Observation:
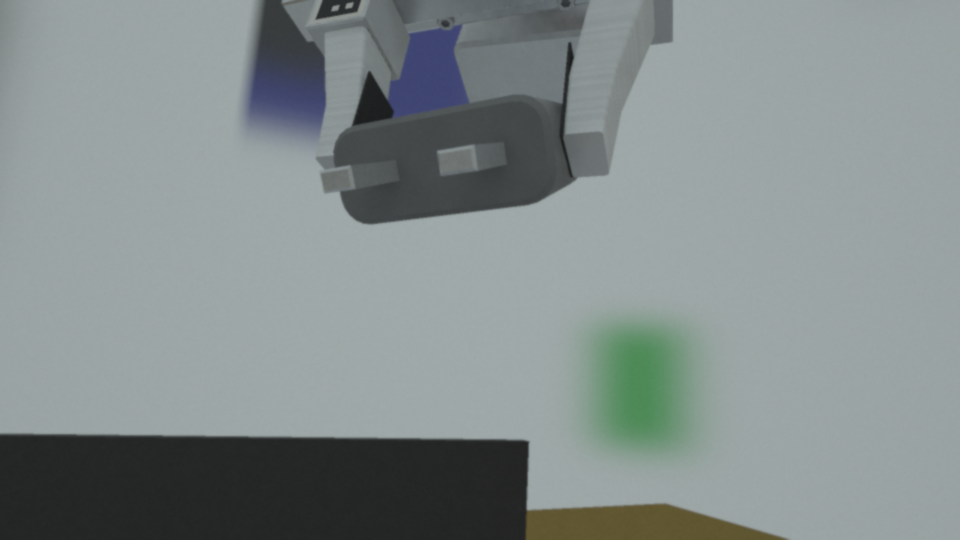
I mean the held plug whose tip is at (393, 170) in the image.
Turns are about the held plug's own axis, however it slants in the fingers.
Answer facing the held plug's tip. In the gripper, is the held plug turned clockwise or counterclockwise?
counterclockwise

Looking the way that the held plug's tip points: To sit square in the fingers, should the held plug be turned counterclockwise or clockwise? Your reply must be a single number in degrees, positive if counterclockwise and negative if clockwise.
4

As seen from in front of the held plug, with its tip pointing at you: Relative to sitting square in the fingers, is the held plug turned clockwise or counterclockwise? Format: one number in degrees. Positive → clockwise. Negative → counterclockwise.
-4

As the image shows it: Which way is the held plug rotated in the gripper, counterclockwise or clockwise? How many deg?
4 degrees counterclockwise
